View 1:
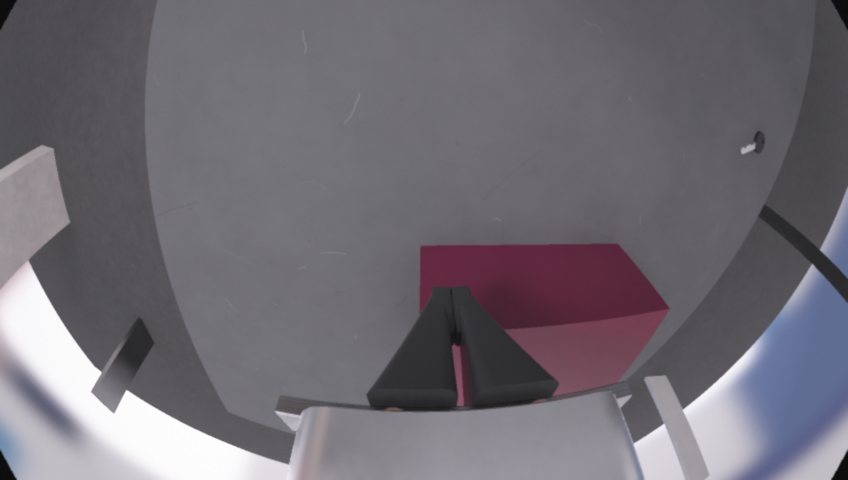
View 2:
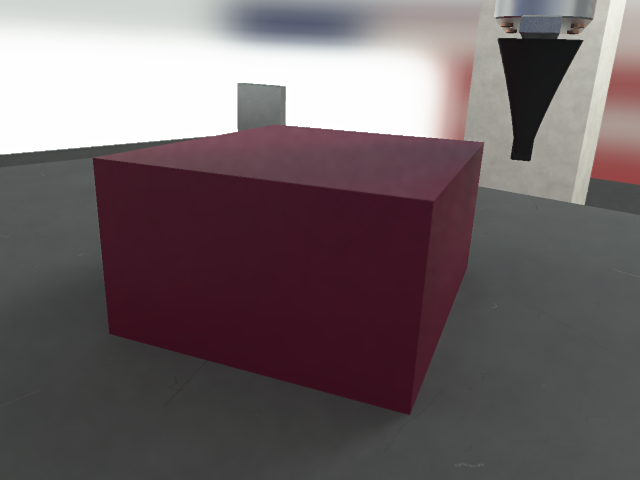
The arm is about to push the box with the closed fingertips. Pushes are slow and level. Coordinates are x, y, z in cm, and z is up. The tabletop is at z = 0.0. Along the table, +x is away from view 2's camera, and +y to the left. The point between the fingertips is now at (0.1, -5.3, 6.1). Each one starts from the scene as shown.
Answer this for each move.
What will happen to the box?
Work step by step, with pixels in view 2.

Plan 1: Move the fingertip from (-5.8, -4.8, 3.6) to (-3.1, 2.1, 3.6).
Center of mass: (322, 225)
Path: (554, 253) to (360, 224)
Looking along the push, its line passes 0.1 cm left of the center of mass.
That leaves almost no lever to turn it.
Answer: It slides along with almost no turn.

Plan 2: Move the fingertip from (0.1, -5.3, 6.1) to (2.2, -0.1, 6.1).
Center of mass: (322, 225)
Path: (520, 158) to (400, 147)
Looking along the push, its line passes 5.6 cm right of the center of mass.
Pushing on the right turns it counterclockwise.
Answer: It slides, and turns counterclockwise by about 20° (seen from above).

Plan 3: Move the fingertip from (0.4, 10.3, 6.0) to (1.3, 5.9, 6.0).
Center of mass: (322, 225)
Path: (179, 145) to (277, 146)
Looking along the push, its line passes 4.0 cm left of the center of mass.
Pushing on the left turns it clockwise.
Answer: It slides, and turns clockwise by about 15° (seen from above).
